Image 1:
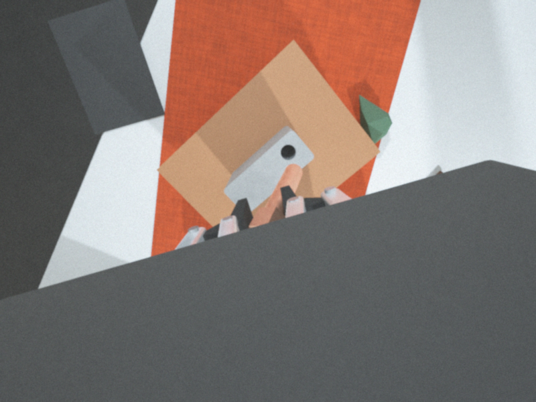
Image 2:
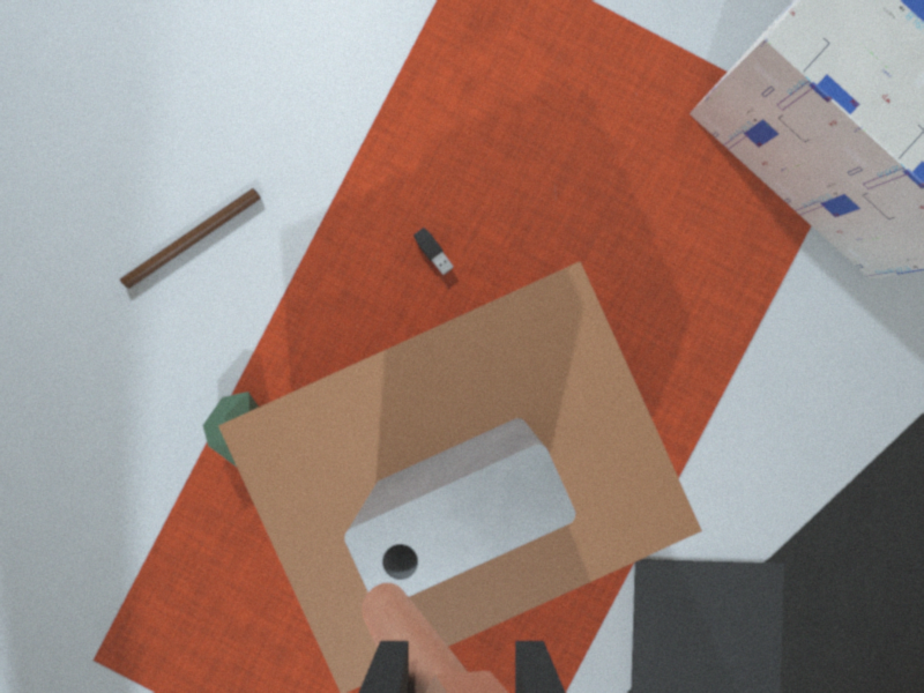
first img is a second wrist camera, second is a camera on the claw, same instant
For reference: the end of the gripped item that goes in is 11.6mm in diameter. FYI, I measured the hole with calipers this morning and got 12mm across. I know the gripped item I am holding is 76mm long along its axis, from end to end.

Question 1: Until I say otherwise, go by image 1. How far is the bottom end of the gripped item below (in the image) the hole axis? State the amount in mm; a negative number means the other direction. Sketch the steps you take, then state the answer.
Tip at [293, 172], hole at [288, 152]
Gap along the axis ≈ 44.8 mm
Pushed straight in, it lands at [289, 160]
Its miss has a component of 8.4 px down in the image
Scale that way ≈ 1.28 px/mm
Offset = 8.4 / 1.28 = 6.6 mm
Answer: 6.6

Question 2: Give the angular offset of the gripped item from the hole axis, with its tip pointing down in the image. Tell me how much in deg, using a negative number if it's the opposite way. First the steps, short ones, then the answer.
Tip at [293, 172]
50 mm back along its center line: [275, 211]
If it were straight, that would be at [302, 191]
The difference has a component of 21.4 px down in the image
At about 1.88 px/mm, that's 21.4 / 1.88 = 11.4 mm
Its rear end leans asin(11.4 / 50) = 13° that way, so its tip points up in the image
Answer: -13

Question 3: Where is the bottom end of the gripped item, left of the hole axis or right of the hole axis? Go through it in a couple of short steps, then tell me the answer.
Tip at [293, 172], hole at [288, 152]
Gap along the axis ≈ 44.8 mm
Pushed straight in, it lands at [289, 160]
Its miss has a component of 0.9 px right
Scale that way ≈ 1.28 px/mm
Offset = 0.9 / 1.28 = 0.7 mm
Answer: right
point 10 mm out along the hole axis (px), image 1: [289, 154]
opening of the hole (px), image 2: [400, 561]
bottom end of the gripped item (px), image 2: [385, 606]
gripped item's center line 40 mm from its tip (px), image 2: [426, 674]
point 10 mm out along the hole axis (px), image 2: [396, 574]
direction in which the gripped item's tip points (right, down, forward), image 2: [-0.32, 0.13, 0.94]
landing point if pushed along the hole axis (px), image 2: [403, 542]

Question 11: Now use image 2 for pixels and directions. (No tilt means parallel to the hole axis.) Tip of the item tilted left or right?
Left

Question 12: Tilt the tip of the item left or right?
Right
